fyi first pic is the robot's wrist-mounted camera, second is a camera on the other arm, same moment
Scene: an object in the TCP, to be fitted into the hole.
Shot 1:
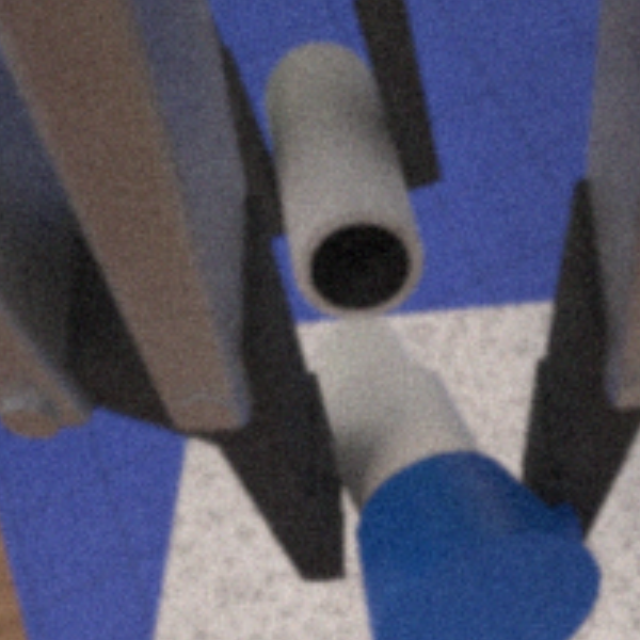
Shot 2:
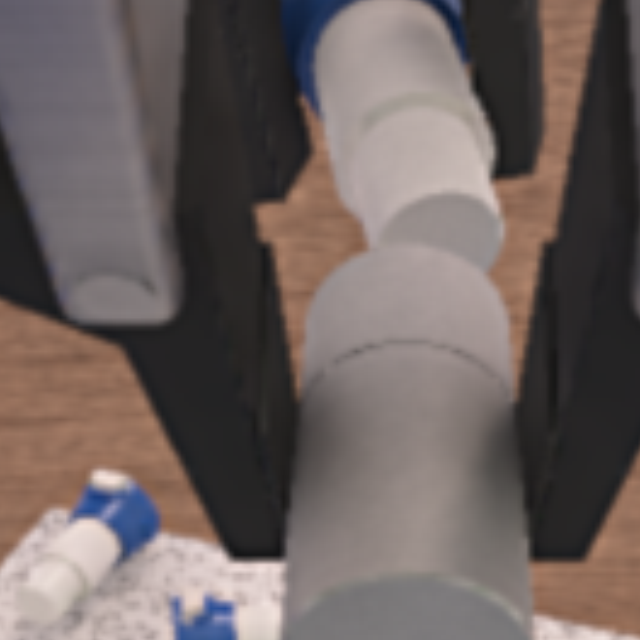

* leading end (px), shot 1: x=357, y=362
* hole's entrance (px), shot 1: x=360, y=269
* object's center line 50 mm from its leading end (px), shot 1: x=477, y=597
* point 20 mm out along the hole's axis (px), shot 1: x=380, y=359
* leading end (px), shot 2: x=439, y=247
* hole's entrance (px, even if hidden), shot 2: x=407, y=333
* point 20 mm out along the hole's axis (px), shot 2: x=407, y=228
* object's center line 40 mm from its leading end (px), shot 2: x=378, y=46
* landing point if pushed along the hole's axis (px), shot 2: x=442, y=342
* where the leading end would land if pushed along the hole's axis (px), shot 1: x=340, y=282

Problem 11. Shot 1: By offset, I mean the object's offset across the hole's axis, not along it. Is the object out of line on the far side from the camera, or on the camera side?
On the far side from the camera, 1.6 mm.

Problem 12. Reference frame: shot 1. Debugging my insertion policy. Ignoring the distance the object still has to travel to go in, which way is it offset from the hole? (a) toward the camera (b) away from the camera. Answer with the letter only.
b

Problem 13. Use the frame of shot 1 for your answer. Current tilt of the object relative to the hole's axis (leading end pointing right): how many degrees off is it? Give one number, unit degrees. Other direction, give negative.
-10

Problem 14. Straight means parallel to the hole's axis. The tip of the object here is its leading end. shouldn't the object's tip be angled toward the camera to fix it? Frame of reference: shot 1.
yes

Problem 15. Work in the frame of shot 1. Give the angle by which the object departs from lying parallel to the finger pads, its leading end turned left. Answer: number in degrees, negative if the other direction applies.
18

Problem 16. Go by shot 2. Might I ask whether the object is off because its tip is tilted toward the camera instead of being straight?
No
